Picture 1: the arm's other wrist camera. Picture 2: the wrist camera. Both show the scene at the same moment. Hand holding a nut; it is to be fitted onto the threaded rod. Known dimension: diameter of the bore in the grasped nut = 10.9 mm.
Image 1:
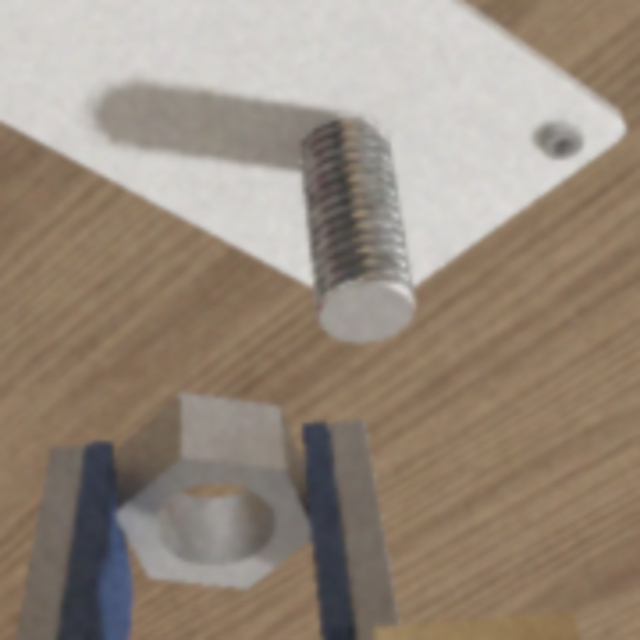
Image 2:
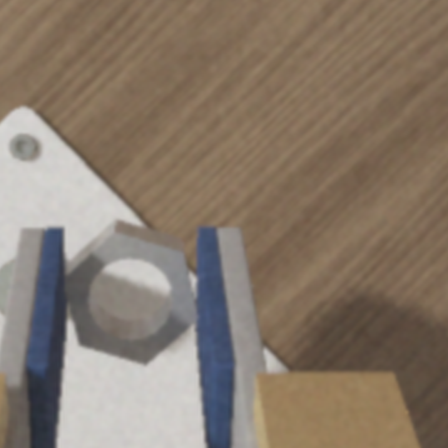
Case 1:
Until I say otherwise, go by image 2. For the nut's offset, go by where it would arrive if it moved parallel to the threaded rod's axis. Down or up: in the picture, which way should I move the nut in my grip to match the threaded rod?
down

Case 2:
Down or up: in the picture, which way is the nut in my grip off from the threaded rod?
up

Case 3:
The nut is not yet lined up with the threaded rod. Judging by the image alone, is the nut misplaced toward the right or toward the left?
Toward the right

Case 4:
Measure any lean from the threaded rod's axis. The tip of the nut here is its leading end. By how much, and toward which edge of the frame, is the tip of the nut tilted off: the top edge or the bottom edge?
11° toward the top edge

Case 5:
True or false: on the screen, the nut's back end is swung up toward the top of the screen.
False

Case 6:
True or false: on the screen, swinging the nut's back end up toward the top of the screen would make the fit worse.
False
